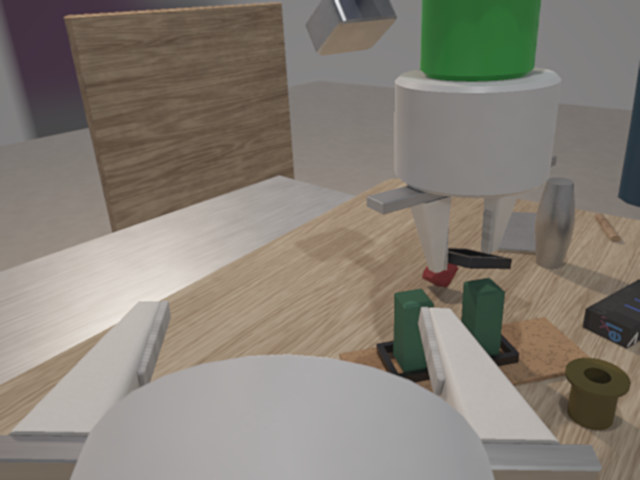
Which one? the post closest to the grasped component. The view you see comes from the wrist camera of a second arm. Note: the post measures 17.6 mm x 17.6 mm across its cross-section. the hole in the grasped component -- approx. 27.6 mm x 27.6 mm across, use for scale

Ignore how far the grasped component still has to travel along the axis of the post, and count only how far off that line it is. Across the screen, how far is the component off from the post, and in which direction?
10.6 mm to the left
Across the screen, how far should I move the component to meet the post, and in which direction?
10.6 mm to the right
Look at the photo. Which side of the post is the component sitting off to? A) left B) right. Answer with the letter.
A
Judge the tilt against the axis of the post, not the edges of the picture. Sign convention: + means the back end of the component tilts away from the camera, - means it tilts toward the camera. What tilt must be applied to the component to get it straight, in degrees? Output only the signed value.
-20
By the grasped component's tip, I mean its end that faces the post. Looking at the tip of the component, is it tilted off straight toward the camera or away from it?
Toward
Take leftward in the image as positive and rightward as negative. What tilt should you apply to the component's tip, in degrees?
-4°
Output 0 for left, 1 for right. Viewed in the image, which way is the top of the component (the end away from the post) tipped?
1
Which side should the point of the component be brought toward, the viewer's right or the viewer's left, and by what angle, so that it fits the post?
The viewer's right, 4°
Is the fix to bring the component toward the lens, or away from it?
Away from the lens, 4.9 mm.
